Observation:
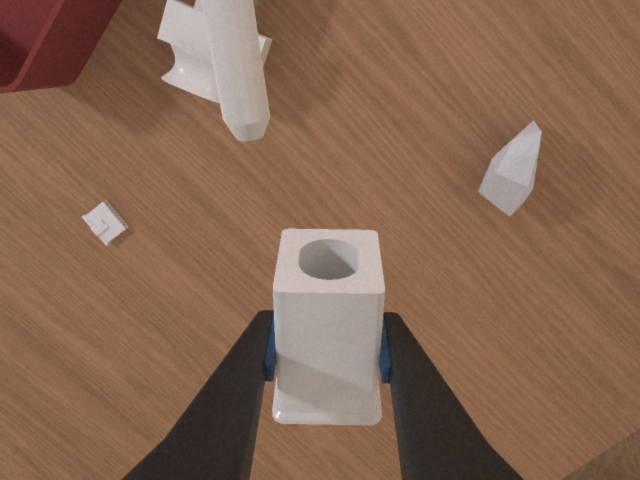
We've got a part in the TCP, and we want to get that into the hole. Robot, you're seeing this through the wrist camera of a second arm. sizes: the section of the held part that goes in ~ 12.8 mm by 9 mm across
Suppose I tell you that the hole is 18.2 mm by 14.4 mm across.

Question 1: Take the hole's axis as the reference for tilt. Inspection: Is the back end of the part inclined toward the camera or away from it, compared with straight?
The back end is inclined 5° away from the camera.

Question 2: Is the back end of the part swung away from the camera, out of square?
Yes

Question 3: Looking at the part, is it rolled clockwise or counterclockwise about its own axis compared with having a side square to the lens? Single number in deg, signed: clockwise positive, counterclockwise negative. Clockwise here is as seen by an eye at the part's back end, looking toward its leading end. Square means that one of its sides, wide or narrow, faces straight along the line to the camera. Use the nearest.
-10

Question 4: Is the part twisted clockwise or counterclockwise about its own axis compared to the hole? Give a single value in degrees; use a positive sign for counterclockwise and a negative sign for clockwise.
20

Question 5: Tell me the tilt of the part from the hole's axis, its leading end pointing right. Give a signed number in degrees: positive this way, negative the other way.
6

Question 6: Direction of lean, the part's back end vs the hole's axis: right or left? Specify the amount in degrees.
Left, 6 deg
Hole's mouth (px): (329, 258)
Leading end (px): (249, 136)
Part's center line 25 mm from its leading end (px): (228, 7)
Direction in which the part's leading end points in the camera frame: [0.11, 0.90, 0.42]
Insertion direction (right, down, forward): [-0.01, 0.87, 0.50]
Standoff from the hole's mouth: 30 mm
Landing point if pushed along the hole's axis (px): (256, 258)
